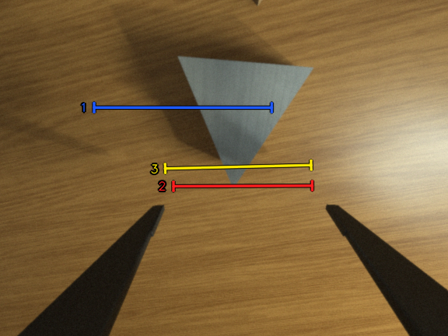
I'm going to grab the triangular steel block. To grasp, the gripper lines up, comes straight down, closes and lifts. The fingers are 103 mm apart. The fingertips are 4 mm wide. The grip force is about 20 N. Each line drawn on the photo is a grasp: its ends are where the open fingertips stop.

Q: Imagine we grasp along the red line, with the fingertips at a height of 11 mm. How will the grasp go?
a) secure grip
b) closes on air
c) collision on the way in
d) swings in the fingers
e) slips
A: b
